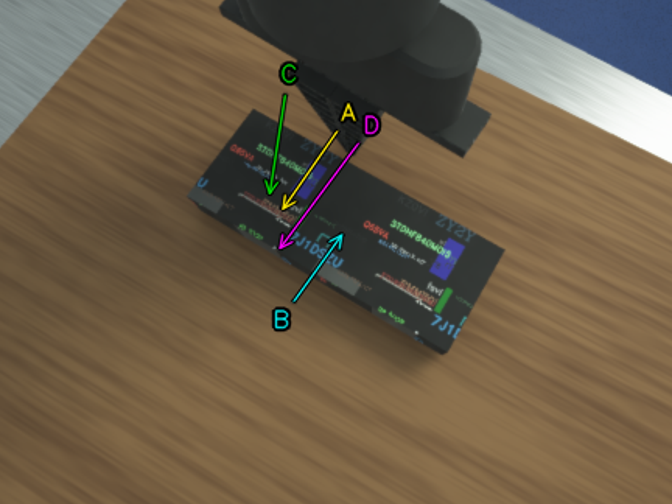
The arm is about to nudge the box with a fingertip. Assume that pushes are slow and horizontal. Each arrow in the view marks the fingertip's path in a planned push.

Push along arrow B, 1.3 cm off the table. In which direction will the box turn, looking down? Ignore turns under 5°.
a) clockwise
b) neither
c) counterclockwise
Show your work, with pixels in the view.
The push goes from (294, 301) to (341, 235).
In the view, it goes mostly up.
The center of mass is at (345, 229).
The push's line passes through the center of mass.
Pushing up, through the center of mass, slides it with almost no turn.
Answer: b
